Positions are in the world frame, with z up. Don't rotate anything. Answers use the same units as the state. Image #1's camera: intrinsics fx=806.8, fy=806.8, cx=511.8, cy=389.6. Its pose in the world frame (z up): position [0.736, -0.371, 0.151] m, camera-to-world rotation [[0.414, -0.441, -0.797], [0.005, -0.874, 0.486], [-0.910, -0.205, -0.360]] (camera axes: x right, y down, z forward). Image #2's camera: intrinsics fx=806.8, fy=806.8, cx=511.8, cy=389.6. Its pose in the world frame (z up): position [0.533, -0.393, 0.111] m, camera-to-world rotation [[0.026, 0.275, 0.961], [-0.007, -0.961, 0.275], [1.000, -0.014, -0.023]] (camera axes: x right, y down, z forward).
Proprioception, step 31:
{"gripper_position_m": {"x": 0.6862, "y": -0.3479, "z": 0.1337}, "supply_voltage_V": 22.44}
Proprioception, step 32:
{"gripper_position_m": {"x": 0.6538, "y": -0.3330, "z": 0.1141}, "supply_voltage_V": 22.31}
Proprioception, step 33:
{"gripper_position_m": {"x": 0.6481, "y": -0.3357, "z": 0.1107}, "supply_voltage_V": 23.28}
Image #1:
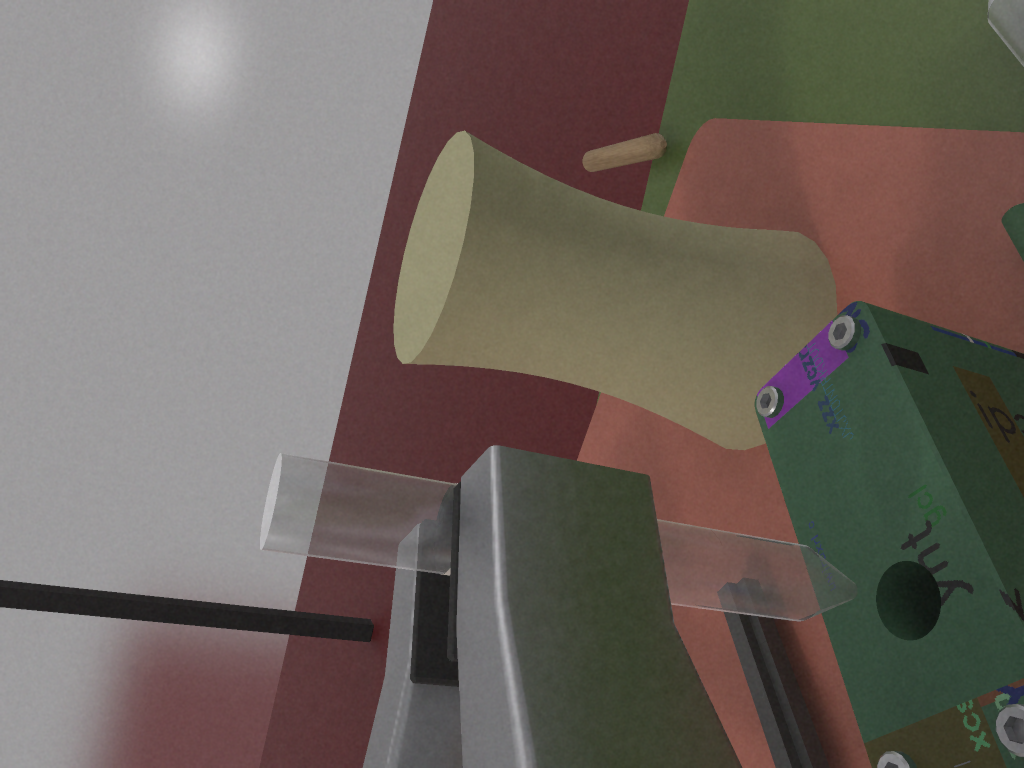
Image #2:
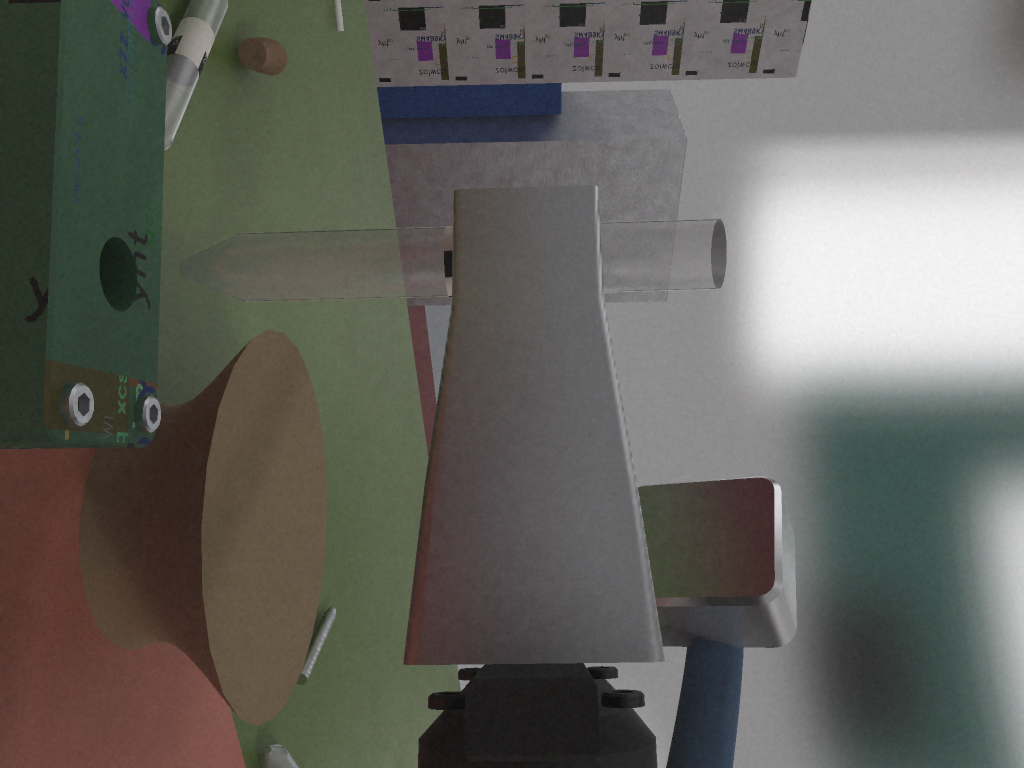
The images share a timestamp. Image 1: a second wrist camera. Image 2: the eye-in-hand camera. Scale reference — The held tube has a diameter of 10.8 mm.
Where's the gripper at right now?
{"x": 0.6481, "y": -0.3357, "z": 0.1107}
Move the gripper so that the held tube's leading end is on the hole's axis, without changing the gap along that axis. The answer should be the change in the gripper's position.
{"x": 0.0007, "y": -0.0004, "z": 0.0000}
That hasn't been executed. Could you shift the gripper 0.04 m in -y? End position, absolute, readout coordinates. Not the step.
{"x": 0.6481, "y": -0.3757, "z": 0.1107}
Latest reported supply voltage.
23.28 V
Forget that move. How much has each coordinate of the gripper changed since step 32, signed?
{"x": -0.0057, "y": -0.0027, "z": -0.0034}
